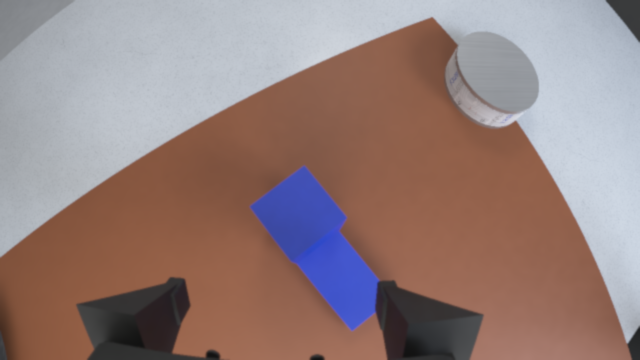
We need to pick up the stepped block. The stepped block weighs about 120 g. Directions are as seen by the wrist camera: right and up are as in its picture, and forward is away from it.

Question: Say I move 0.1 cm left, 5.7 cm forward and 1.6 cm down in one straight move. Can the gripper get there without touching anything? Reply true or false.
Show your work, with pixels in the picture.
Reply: Path of the gripper's tip: (279, 297) to (289, 290)
Height above the table: 8.9 cm to 3.0 cm
Nothing is in the way.
Answer: true

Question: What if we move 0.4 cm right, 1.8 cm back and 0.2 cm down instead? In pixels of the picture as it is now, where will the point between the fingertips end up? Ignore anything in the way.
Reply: (283, 316)

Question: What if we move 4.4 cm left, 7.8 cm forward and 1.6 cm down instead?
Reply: (232, 278)

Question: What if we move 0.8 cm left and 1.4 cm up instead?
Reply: (261, 268)
